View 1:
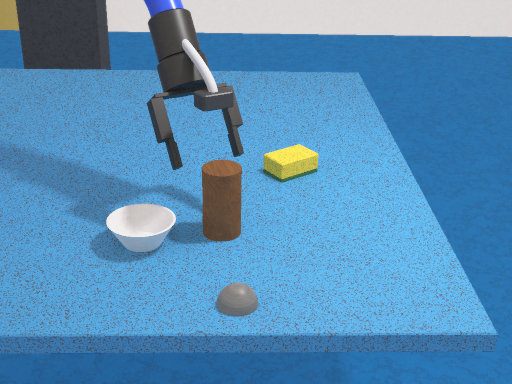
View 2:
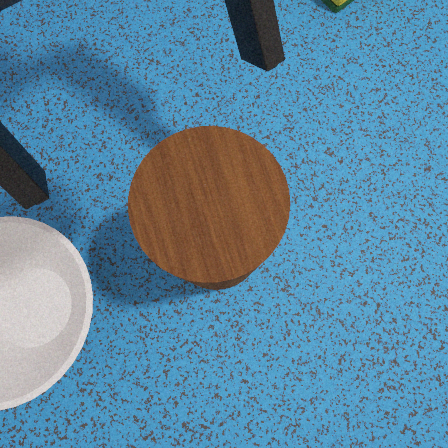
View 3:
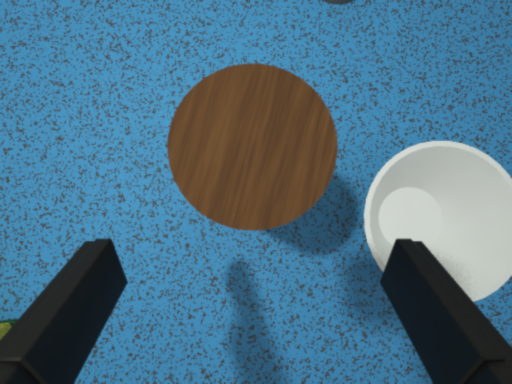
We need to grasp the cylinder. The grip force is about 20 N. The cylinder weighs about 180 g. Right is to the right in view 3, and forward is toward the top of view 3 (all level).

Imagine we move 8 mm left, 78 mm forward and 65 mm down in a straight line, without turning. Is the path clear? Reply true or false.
true
